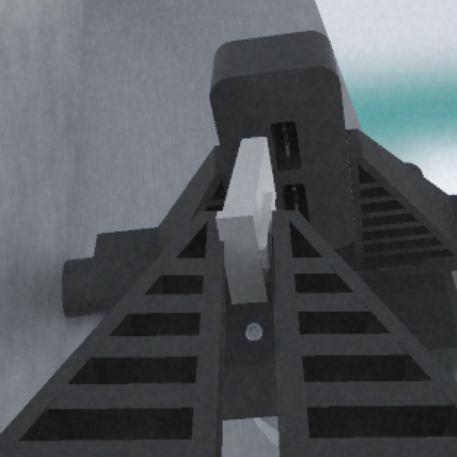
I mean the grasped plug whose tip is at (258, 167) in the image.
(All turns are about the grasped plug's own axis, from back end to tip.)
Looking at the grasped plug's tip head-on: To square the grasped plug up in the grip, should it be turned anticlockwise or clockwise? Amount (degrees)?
Anticlockwise, 9°
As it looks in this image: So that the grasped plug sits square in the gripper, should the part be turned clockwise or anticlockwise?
Clockwise
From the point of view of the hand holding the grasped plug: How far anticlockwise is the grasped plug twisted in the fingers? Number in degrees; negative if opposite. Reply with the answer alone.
9
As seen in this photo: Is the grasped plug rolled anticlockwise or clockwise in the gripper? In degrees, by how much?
Anticlockwise, 9°
